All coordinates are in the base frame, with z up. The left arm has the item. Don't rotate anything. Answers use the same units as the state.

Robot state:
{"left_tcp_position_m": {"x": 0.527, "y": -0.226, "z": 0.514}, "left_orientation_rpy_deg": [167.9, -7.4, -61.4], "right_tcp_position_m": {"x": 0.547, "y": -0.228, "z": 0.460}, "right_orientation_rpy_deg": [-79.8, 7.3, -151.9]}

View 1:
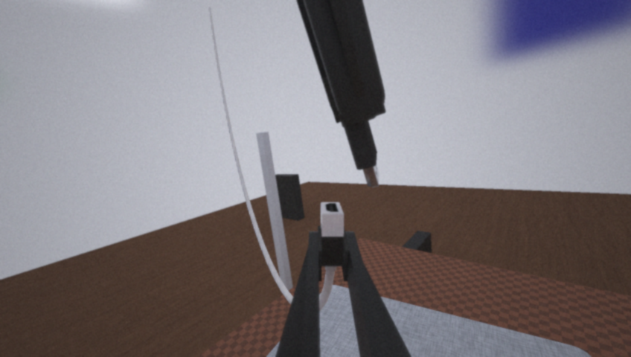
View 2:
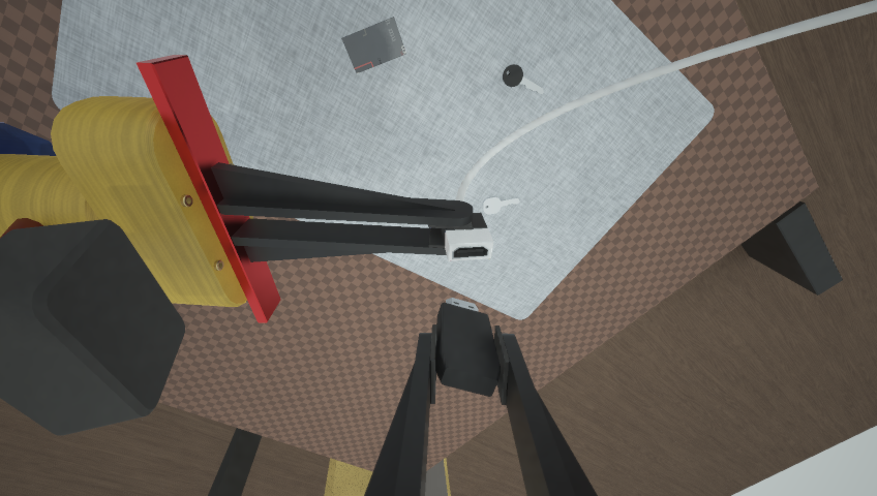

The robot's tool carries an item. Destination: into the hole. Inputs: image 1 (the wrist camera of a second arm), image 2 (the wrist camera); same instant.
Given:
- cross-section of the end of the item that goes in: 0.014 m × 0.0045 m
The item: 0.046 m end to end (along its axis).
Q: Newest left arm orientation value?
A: [167.9, -7.4, -61.4]
